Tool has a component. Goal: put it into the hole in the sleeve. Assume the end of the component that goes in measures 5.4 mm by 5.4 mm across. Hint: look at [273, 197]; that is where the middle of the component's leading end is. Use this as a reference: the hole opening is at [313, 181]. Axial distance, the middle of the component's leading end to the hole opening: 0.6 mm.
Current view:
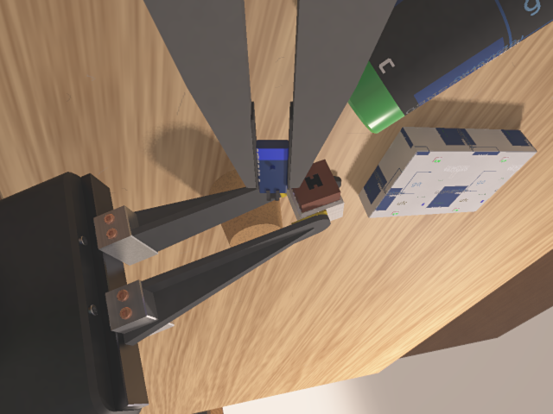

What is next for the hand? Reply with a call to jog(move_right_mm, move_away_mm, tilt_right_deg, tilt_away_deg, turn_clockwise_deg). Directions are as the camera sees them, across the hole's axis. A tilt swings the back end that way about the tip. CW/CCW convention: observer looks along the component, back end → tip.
jog(18.1, 5.6, -5, -3, -19)
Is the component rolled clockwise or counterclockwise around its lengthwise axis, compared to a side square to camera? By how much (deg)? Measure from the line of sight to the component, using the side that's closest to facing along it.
0.9 deg clockwise
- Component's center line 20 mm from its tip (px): [272, 170]
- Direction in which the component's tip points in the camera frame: [0.00, 0.49, 0.87]
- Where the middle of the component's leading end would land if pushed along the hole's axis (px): [273, 197]
